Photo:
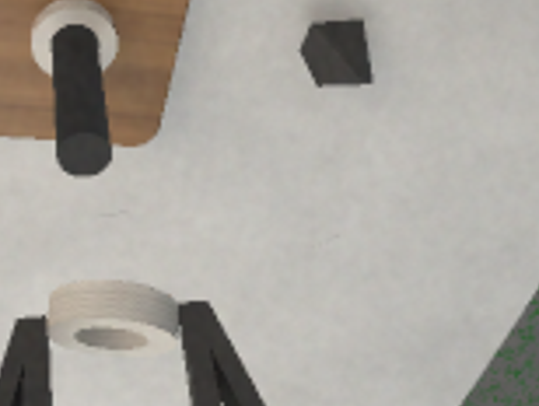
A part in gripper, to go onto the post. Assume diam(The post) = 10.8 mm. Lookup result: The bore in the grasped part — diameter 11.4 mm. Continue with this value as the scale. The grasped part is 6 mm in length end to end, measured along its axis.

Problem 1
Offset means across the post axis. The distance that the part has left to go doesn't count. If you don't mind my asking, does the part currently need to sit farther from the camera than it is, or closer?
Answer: farther
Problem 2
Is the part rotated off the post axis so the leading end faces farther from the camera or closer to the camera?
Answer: Closer
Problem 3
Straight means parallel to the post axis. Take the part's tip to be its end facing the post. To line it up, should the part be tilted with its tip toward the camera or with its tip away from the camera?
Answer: Tilt it 24° with its tip away from the camera.
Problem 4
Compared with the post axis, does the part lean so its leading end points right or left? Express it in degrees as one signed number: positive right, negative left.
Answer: 9
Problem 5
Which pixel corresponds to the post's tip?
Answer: (84, 155)
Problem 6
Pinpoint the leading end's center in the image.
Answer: (114, 302)
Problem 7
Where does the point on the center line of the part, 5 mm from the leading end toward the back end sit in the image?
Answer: (111, 333)
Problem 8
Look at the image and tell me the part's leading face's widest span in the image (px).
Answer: 129
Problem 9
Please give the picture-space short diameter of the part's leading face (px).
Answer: 43
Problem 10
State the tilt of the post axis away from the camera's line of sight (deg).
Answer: 37
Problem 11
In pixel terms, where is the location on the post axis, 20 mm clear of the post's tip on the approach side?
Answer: (90, 222)
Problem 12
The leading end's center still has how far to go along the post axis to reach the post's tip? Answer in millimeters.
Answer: 44.5 mm
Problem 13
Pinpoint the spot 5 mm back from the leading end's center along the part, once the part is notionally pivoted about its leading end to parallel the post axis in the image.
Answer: (116, 326)
